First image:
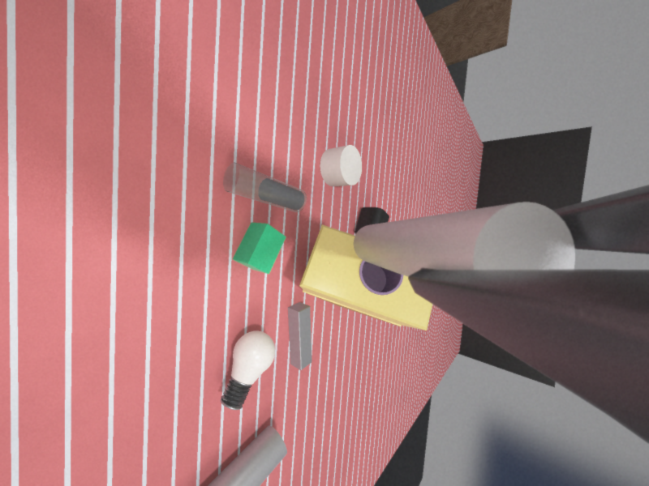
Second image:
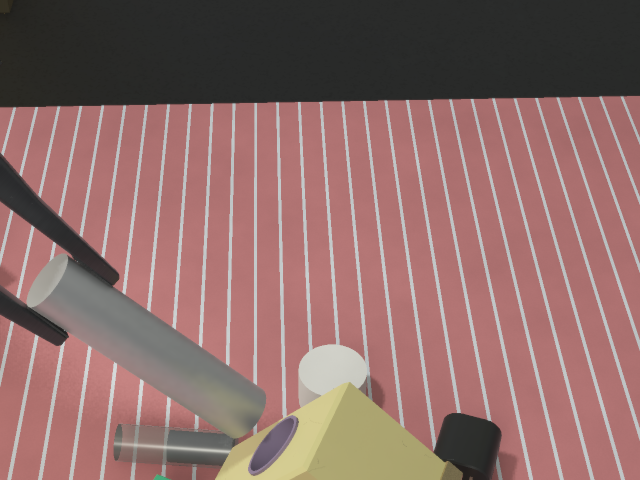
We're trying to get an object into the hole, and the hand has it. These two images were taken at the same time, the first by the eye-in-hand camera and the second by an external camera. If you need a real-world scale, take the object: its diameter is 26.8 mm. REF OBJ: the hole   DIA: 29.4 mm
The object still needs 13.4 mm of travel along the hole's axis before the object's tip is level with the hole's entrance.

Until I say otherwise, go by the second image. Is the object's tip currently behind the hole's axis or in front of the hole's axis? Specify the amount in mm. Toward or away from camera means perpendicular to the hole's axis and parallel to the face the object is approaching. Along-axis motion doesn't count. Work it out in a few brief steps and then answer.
The second image: tip at [245, 412], hole at [272, 444]
The first image: tip at [371, 243], hole at [381, 272]
Let g be the gap along the axis, d the offset away from the second image's camera, and s the offset downward in the second image
s ≈ -3.6 mm
In the second image it looks 18.7 mm out along the axis: 0.96 g + 0.29 d = 18.7
In the first image it looks -20.8 mm across the axis (down is positive): -0.99 d + 0.13 s = -20.8
Solving: g = 13.3 mm, d = 20.5 mm
So: Behind, 20.5 mm
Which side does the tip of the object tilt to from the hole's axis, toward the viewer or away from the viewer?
Away
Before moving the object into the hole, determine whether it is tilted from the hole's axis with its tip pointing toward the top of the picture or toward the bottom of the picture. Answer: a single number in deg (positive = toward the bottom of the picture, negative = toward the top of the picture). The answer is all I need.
-5
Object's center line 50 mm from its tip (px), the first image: [402, 246]
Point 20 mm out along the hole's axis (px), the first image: [388, 268]
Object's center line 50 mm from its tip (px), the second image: [166, 359]
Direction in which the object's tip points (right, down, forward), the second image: [0.68, 0.55, 0.48]
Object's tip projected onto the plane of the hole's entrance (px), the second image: [267, 430]
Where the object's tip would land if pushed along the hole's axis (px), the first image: [368, 248]
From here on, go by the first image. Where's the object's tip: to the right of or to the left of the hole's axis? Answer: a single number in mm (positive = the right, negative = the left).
-9.2
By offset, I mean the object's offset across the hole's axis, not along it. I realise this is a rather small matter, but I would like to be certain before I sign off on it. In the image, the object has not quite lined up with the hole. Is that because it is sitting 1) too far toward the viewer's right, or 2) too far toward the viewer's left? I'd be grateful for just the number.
2
